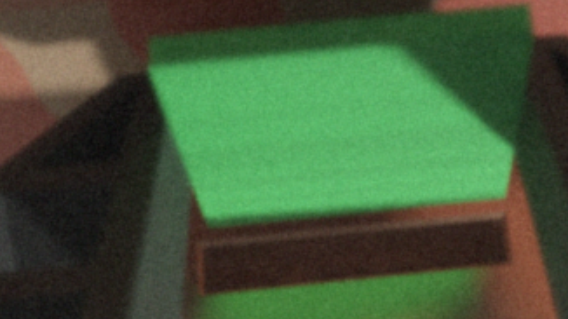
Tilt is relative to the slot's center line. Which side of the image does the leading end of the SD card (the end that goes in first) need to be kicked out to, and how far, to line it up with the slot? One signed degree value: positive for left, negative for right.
3.9°

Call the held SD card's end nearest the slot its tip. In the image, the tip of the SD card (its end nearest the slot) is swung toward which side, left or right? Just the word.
right

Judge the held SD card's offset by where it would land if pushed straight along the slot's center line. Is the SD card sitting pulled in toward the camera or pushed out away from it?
Pushed out away from the camera, 2 mm.

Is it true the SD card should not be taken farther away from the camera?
Yes
